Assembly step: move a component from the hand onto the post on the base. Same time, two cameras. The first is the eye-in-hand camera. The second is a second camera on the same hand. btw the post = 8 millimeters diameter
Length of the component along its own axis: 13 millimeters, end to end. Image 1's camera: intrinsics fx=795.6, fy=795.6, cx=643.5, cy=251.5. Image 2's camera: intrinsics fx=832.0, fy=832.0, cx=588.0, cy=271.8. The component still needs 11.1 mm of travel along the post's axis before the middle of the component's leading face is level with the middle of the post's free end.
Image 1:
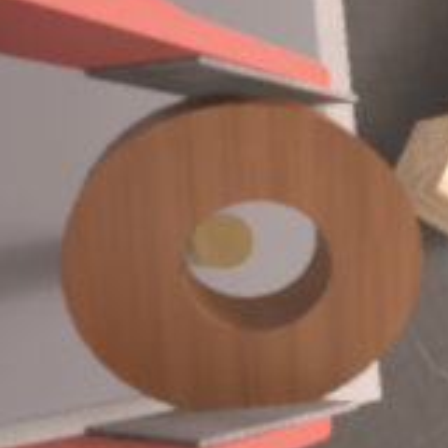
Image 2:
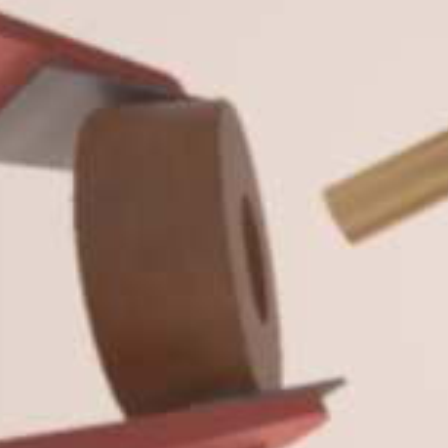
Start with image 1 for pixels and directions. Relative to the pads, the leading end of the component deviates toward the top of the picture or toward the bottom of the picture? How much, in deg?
16° up
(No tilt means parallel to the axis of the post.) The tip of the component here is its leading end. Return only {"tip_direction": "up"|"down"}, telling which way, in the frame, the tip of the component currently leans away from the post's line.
{"tip_direction": "up"}
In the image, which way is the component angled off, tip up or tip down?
Tip up
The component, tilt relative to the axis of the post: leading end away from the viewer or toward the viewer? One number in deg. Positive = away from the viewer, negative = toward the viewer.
15
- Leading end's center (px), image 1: [250, 238]
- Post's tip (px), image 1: [225, 240]
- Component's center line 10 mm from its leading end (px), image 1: [257, 259]
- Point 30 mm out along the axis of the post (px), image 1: [312, 238]
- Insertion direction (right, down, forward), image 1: [-0.71, 0.00, 0.70]
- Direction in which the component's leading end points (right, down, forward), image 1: [-0.49, -0.27, 0.83]
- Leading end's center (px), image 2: [255, 259]
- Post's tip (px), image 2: [338, 217]
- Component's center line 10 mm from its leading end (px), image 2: [166, 270]
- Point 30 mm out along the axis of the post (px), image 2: [112, 329]
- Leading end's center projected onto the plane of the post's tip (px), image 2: [338, 218]
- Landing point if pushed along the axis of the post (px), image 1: [222, 239]
